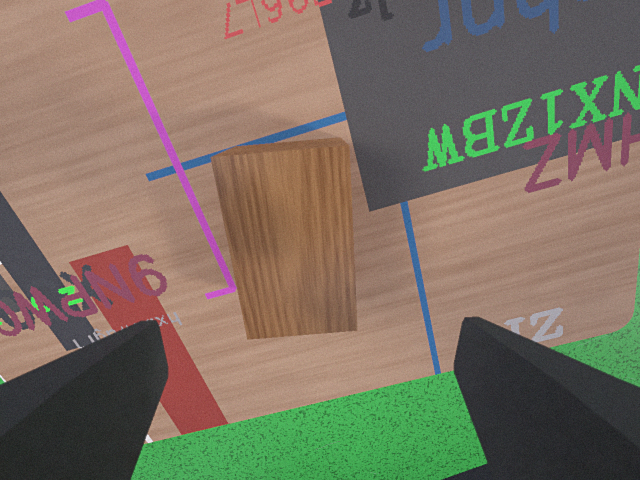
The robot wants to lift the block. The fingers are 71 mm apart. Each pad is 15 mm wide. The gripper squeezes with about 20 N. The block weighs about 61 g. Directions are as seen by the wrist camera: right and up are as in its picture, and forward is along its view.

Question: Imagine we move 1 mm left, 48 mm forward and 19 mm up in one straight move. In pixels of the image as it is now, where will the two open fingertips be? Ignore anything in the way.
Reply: [220, 256] and [402, 255]

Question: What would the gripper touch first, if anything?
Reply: Nothing
